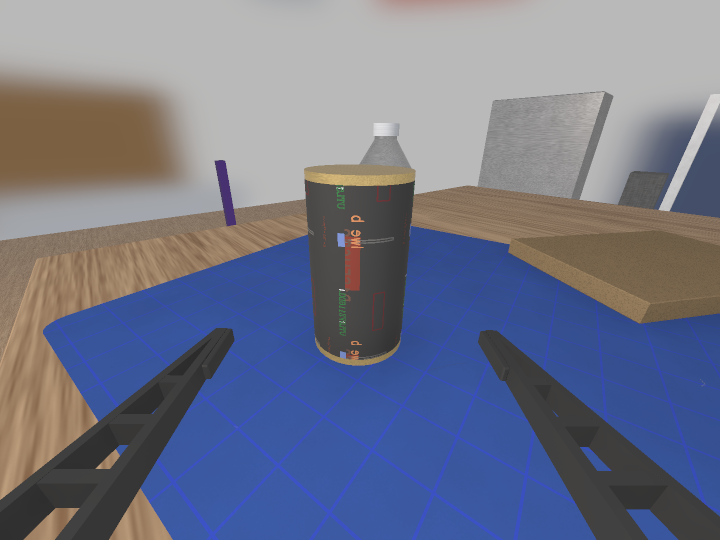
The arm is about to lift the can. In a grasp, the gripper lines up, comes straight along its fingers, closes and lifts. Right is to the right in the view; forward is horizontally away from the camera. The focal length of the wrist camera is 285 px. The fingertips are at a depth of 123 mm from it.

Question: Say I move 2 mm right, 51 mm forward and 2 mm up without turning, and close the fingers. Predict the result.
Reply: A finger catches its edge, and pushes it aside.

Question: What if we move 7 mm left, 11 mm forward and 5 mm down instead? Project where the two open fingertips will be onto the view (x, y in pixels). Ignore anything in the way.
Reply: (229, 328) and (453, 330)
